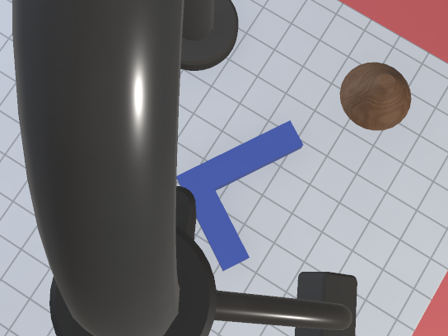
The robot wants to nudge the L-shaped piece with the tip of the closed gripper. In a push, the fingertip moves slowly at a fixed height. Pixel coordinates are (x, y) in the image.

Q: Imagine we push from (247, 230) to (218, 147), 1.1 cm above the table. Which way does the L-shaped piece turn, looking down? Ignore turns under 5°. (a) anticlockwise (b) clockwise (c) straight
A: c

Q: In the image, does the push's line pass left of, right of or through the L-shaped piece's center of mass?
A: Through it

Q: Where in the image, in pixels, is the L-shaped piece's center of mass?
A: (232, 186)

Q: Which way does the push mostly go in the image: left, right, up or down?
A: up
